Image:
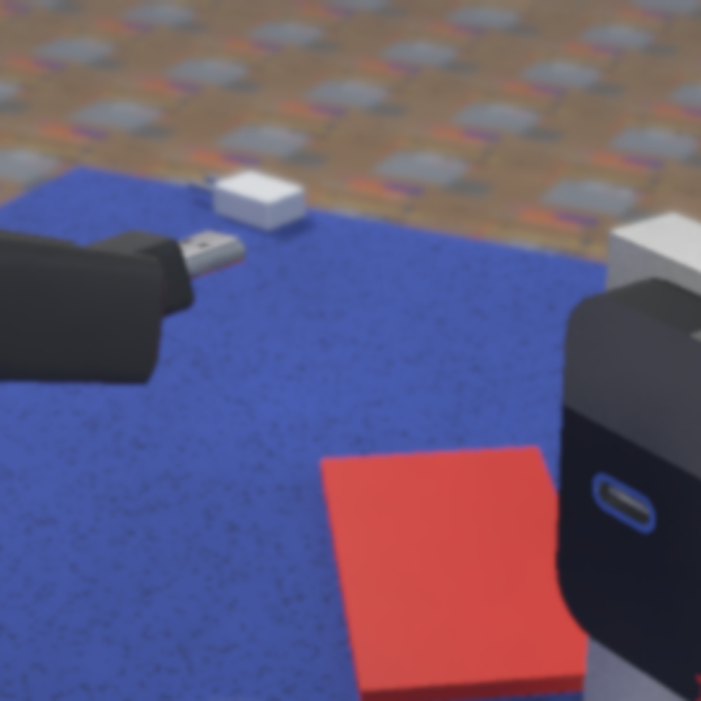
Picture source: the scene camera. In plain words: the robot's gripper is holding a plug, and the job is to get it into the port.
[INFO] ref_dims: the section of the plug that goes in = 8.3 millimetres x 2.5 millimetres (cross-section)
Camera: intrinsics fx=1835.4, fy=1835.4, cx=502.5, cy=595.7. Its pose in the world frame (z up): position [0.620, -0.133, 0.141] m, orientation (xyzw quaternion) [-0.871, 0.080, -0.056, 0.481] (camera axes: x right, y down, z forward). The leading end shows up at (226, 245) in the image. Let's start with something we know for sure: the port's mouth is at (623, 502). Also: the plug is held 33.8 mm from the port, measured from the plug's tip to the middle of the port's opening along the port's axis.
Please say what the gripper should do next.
Swing the plug's back end 4° toward the top of the picture and 4° toward the viewer, pivoting on its leading end. Turn it 12° clockwise, as seen from its back end. Move the plug 38.5 mm toward the bottom of the picture and 5.8 mm toward the viewer. Then guide it straight in.

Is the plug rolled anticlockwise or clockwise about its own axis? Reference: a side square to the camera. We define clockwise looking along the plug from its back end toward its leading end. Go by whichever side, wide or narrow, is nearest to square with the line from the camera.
clockwise

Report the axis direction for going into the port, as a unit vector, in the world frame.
[0.88, 0.47, 0.00]

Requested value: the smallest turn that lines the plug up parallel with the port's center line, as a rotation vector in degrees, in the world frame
[-3, 5, 2]

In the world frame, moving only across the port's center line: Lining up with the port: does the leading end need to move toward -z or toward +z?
-z

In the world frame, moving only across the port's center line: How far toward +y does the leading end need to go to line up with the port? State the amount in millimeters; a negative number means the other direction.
-21.9
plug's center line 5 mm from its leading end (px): (183, 260)
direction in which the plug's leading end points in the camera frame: [0.79, -0.39, 0.47]
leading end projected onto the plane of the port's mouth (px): (487, 178)
